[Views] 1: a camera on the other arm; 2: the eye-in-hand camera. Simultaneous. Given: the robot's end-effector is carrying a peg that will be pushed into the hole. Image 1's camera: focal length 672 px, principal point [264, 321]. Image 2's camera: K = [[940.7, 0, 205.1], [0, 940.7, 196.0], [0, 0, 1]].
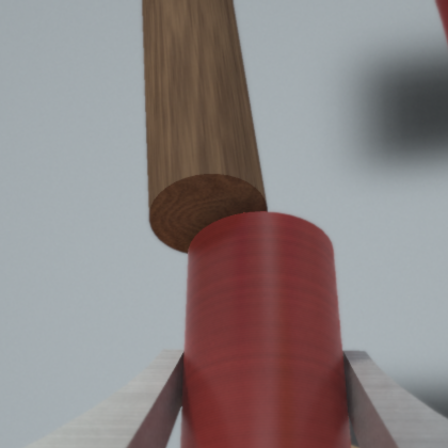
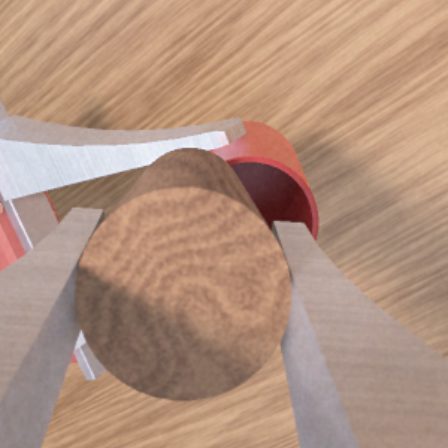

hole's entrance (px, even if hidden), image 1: [260, 256]
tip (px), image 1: [208, 217]
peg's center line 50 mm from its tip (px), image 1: [195, 86]
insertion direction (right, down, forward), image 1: [0.02, 0.87, -0.49]
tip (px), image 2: [189, 201]
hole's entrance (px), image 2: [250, 223]
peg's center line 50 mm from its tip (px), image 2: [188, 223]
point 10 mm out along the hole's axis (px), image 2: [251, 232]
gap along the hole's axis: 2.8 mm
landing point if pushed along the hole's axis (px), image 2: [190, 198]
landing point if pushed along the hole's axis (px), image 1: [208, 227]
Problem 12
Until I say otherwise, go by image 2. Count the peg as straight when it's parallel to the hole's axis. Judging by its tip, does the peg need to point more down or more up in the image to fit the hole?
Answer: up
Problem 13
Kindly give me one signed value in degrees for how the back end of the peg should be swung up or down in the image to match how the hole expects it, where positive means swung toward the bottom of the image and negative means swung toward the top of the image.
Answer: +7°
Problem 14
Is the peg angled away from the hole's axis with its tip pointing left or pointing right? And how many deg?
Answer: left, 2°
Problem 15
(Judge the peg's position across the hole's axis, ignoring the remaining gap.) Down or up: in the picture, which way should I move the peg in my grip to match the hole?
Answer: down
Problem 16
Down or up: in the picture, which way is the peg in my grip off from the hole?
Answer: up
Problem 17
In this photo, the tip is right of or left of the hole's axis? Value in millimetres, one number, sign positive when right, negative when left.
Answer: -16.4
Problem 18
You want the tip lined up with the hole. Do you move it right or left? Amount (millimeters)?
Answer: right, 16.4 mm
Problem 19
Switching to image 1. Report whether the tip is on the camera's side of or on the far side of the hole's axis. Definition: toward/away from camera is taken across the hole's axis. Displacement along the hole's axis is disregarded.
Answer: camera's side
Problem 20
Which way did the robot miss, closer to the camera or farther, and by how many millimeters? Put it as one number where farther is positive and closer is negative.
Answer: -12.2 mm
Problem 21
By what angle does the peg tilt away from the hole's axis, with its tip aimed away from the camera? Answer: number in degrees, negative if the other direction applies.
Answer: -5
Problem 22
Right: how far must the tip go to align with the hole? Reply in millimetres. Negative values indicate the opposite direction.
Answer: 12.9
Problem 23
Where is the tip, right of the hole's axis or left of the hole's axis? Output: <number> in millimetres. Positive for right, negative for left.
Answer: -12.9
